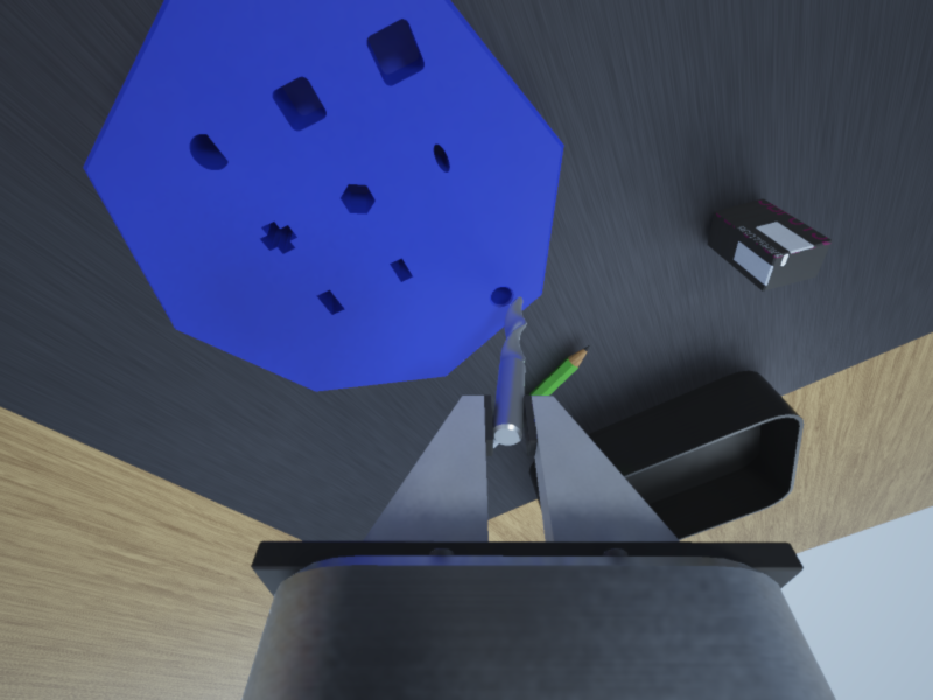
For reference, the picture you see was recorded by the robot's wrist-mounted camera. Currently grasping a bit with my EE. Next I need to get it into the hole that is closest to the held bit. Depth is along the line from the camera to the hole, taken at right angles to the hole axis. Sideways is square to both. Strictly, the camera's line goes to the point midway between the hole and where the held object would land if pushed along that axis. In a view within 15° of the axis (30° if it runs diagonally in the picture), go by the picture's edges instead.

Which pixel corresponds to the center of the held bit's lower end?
x=517, y=305
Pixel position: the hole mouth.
x=501, y=296
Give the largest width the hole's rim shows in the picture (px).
22 px
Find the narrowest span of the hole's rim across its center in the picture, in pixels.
17 px
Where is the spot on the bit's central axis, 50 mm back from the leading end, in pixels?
x=510, y=386
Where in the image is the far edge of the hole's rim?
x=505, y=304
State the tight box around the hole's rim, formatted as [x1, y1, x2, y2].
[491, 287, 512, 305]
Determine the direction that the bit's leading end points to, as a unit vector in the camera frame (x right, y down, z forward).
[0.13, -0.61, 0.78]
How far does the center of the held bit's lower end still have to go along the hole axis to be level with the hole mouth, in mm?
8.4 mm
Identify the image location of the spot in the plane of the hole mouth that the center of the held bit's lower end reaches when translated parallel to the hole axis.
x=512, y=294
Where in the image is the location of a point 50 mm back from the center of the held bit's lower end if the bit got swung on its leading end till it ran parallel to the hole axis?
x=555, y=393
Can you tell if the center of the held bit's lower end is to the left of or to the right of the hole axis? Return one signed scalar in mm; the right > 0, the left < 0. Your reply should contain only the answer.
4.6
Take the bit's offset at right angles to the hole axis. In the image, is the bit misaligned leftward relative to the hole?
No
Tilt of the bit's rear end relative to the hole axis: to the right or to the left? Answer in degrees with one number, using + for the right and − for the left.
-14.6
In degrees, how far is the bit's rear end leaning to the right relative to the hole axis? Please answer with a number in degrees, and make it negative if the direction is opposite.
-14.6
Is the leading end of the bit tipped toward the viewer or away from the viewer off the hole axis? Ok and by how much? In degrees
away, 10.6°
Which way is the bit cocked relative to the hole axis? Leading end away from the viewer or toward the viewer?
away
